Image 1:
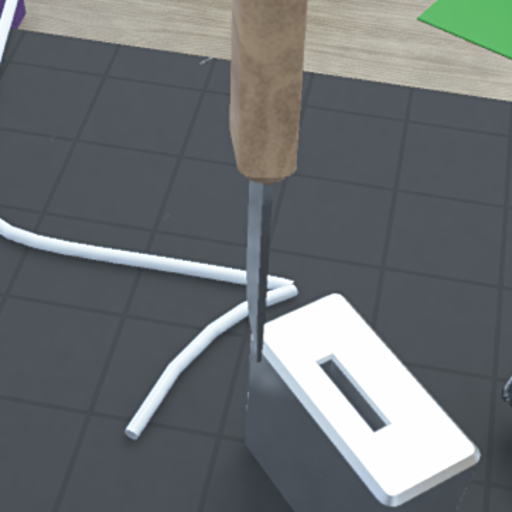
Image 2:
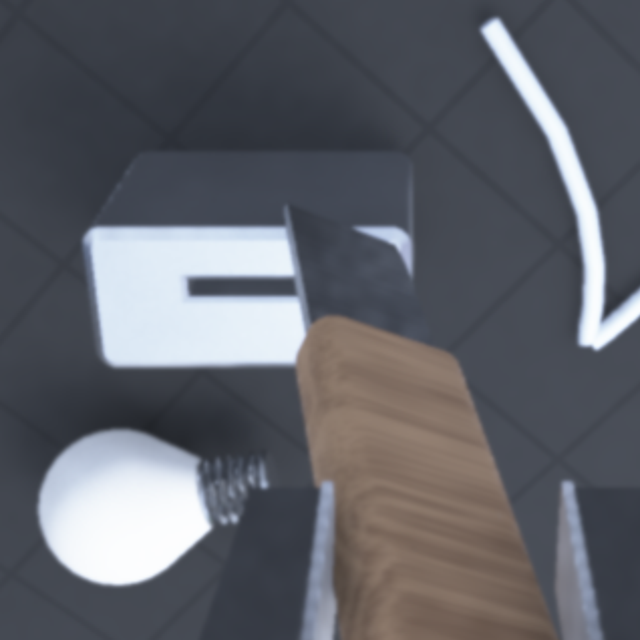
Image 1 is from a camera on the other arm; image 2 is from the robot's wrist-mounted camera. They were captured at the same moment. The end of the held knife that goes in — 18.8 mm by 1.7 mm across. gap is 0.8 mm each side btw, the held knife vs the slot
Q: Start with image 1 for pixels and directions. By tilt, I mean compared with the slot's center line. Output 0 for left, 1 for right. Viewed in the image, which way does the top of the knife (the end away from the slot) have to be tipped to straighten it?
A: 1
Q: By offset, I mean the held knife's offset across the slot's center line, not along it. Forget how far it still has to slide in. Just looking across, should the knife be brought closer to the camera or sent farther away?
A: closer
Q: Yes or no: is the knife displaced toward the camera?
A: No
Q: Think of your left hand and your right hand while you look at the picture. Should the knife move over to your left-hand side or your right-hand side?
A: It should move over to the right-hand side.
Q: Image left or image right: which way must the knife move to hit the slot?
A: Image right
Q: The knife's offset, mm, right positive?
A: -21.9 mm
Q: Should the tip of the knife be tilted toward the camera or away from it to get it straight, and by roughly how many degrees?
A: Away from the camera, 11°
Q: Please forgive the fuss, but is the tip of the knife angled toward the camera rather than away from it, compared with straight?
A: Yes
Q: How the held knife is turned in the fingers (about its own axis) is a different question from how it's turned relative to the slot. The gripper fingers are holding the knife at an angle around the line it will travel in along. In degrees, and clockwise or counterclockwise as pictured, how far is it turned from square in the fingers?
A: 26 degrees, clockwise
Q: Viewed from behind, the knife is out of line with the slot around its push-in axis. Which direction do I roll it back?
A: Counterclockwise
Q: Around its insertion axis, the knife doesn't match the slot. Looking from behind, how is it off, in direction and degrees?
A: Clockwise by 26°
